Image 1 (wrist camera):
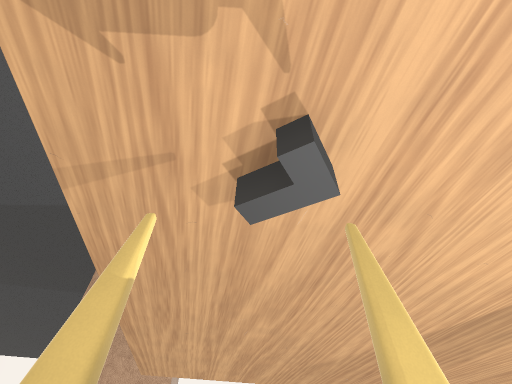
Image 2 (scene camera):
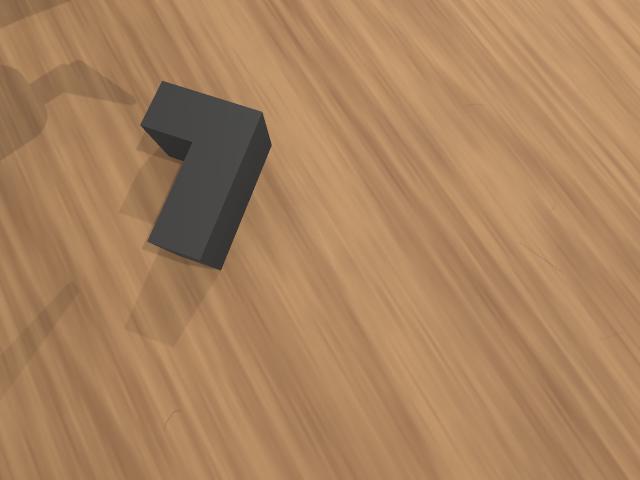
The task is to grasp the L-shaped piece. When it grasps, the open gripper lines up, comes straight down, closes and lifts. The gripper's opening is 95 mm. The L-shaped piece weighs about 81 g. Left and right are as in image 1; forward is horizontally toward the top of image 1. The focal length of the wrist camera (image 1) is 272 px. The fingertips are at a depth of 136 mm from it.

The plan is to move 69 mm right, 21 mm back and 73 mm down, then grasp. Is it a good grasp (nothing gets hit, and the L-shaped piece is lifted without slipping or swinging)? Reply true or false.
true

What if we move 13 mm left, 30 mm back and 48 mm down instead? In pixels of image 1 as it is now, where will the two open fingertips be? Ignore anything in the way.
(168, 190) and (303, 197)

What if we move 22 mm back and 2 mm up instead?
(165, 245) and (337, 253)
